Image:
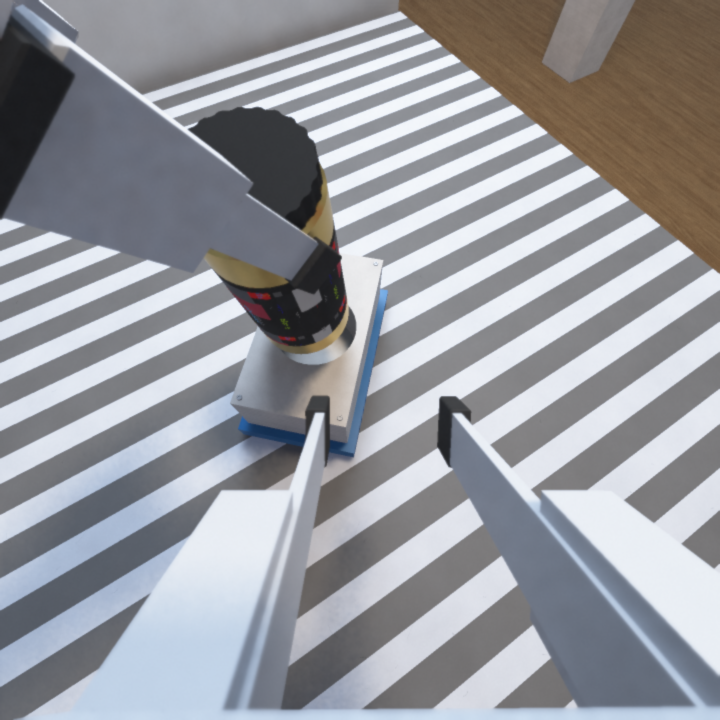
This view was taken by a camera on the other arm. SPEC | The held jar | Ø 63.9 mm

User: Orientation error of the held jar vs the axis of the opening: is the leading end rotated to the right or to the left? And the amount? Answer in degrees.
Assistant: 4.8° right

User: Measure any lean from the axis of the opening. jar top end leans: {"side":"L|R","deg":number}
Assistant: {"side":"L","deg":4.8}

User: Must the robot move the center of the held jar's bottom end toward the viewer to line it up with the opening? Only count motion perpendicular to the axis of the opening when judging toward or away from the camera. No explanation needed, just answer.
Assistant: No

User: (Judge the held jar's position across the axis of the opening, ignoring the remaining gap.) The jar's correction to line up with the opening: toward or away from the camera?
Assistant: Away

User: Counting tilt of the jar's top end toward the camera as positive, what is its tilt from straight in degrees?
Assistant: 6.4°

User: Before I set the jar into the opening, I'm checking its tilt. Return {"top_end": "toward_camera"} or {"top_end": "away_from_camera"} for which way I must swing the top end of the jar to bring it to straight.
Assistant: {"top_end": "away_from_camera"}
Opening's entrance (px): (314, 326)
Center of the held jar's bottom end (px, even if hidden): (304, 312)
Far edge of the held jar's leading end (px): (296, 277)
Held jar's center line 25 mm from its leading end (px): (297, 297)
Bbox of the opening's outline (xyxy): [273, 291, 356, 364]
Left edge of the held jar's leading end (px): (264, 322)
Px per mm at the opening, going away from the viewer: 1.1
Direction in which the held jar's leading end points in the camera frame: [0.05, 0.29, 0.96]
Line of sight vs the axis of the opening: 30.0°
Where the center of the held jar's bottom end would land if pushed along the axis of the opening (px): (308, 330)
